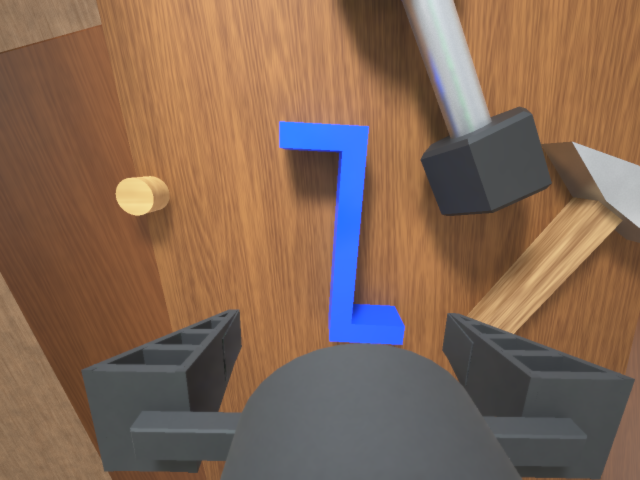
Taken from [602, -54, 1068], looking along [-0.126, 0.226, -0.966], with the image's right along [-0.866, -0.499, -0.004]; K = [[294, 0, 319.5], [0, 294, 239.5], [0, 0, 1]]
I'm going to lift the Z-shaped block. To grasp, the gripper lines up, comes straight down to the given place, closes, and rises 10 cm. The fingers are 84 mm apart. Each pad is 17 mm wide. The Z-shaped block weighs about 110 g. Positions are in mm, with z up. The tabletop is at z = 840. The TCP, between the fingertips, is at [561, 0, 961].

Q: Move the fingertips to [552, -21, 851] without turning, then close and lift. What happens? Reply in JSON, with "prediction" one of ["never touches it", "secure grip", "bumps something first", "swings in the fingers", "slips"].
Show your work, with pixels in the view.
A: Open fingertips: [302, 232] and [412, 234]
Their height above the table: 11 mm
Way in: clear.
The fingers overlap it by 22 mm from their tips.
Width at the pads: 15 mm
Once gripped, the pads press on it head-on.
Weight: about 110 g
Center of mass: [345, 238], 3 mm horizontally from the middle of where it's gripped
The pads can hold that.
Answer: {"prediction": "secure grip"}

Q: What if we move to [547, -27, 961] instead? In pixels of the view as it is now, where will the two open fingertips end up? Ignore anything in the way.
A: [303, 291] and [514, 295]

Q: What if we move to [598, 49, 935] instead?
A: [148, 341] and [310, 344]

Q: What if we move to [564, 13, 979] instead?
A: [205, 380] and [436, 383]

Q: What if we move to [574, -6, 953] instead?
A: [224, 294] and [420, 297]

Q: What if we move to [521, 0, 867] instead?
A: [322, 282] and [436, 283]

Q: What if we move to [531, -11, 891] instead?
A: [318, 276] and [447, 278]
